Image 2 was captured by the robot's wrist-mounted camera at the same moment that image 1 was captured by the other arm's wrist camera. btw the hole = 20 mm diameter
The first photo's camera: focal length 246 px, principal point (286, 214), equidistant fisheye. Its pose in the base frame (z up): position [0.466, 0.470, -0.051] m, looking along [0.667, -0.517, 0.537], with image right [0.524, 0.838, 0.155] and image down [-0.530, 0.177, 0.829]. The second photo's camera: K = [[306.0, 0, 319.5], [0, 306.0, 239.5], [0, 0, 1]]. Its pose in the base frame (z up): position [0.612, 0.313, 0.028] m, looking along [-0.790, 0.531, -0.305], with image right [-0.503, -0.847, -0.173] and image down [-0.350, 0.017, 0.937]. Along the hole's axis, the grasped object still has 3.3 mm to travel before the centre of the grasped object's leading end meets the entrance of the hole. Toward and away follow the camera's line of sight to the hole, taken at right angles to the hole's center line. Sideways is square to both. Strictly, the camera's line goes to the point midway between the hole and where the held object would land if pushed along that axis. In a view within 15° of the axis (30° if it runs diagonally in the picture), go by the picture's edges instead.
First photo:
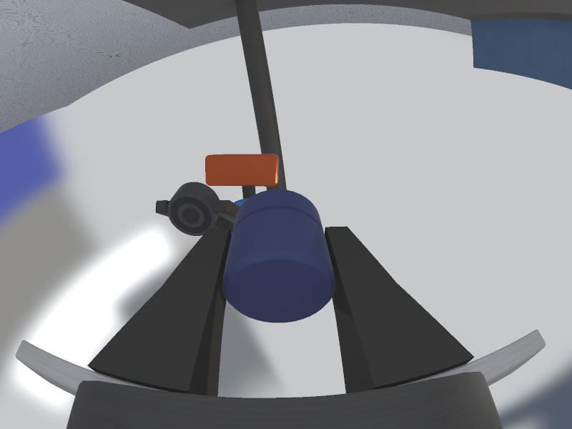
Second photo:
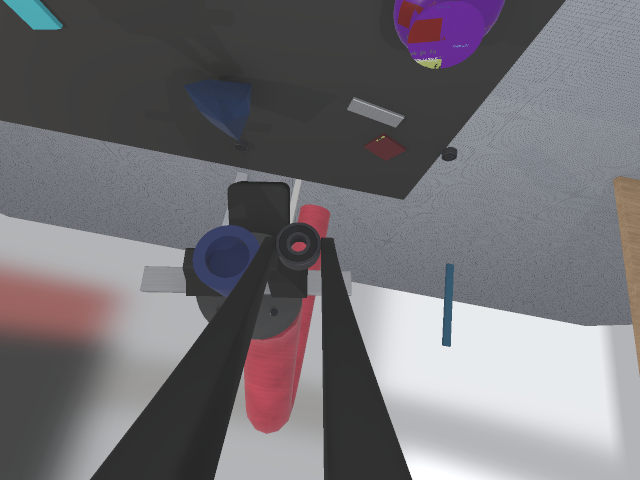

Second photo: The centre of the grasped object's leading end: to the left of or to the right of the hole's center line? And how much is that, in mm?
31 mm right

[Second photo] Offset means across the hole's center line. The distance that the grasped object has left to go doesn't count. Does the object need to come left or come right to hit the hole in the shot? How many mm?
Left, 31 mm
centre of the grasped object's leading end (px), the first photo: (190, 215)
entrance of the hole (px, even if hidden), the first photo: (277, 227)
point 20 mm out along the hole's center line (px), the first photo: (277, 198)
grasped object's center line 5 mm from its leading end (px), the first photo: (194, 208)
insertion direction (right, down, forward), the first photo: [0.04, 0.56, -0.83]
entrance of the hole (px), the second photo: (227, 256)
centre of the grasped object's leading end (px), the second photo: (299, 249)
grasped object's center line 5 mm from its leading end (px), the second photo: (298, 246)
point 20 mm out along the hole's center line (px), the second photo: (215, 242)
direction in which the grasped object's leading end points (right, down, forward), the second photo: [-0.02, 0.33, 0.94]
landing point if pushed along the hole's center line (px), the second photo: (299, 251)
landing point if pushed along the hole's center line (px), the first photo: (188, 220)
